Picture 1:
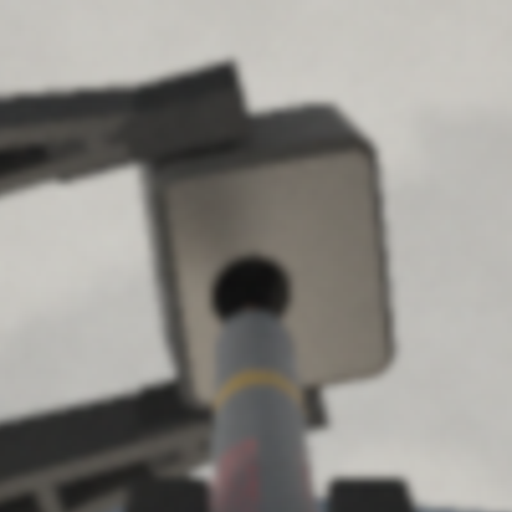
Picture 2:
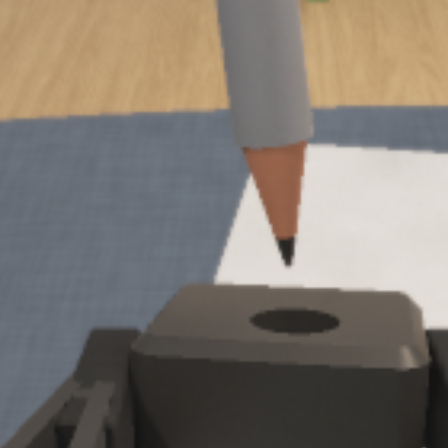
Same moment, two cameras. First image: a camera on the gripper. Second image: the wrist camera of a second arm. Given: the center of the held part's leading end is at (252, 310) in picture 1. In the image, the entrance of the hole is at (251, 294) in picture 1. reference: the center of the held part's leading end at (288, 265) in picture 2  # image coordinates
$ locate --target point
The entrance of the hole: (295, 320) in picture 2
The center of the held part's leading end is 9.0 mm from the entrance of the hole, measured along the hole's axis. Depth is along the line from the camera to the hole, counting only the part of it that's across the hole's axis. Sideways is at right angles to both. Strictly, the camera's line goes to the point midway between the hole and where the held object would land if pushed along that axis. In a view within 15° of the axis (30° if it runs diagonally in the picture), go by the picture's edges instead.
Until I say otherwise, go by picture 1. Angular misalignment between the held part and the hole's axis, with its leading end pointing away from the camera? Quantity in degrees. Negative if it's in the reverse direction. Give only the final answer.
9.1
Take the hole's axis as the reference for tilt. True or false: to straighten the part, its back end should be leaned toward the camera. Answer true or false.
false
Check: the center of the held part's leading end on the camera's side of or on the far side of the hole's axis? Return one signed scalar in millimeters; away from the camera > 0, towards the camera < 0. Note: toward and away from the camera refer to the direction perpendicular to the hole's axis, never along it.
-1.5
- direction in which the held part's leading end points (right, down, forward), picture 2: [0.12, 0.92, 0.37]
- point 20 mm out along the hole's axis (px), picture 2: (298, 192)
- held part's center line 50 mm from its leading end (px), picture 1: (259, 425)
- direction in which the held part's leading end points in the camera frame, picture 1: [0.01, -0.35, 0.94]
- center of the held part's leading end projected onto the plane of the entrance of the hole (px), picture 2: (287, 323)
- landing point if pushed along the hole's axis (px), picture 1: (241, 289)
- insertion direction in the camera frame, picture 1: [-0.15, -0.43, 0.89]
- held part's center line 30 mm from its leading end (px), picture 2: (265, 68)
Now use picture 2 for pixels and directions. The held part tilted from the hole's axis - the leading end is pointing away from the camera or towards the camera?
away
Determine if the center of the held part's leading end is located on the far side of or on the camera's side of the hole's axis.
camera's side
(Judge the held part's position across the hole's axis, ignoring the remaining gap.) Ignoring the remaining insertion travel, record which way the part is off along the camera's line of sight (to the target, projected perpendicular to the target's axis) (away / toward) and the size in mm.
Toward, 1.4 mm
